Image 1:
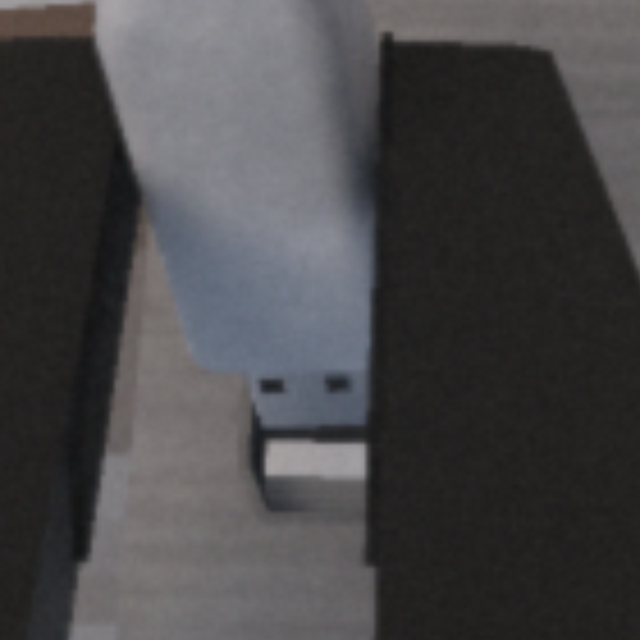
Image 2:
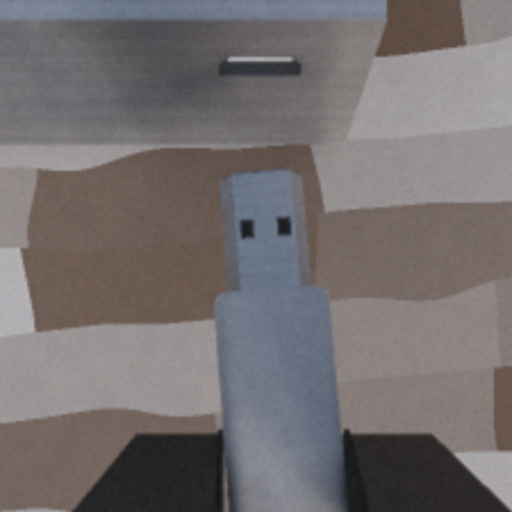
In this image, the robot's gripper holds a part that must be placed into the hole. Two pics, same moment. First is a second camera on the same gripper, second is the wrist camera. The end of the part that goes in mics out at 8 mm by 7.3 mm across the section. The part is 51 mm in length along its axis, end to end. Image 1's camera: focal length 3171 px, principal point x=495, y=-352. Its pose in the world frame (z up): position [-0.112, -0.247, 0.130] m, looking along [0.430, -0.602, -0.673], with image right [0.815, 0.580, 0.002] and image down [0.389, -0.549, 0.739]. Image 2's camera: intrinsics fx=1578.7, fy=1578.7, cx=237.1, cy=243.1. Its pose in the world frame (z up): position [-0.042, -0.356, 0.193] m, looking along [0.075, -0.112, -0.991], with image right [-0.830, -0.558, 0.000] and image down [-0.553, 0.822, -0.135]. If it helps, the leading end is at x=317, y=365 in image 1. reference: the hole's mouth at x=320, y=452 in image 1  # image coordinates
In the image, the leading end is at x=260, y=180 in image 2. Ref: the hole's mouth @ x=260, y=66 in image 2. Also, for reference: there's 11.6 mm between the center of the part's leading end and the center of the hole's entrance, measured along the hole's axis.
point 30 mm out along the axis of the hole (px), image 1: x=312, y=168
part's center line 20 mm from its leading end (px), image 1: x=280, y=200
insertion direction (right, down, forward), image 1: [-0.03, 0.67, 0.74]
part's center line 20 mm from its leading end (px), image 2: x=277, y=383
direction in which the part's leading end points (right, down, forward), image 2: [-0.08, -0.97, 0.23]
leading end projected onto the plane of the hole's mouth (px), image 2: x=260, y=64
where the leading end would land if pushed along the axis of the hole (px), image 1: x=320, y=466
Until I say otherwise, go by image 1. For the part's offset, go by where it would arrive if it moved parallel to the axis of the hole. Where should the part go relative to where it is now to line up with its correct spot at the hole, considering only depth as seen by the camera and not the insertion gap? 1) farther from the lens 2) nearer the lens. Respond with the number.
1
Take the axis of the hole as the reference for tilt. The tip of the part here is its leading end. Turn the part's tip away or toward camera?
toward
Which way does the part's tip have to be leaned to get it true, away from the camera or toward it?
Toward
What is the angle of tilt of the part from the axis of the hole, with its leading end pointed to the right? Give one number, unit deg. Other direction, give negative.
+5
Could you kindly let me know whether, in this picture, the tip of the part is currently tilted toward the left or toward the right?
The tip is tilted toward the right.
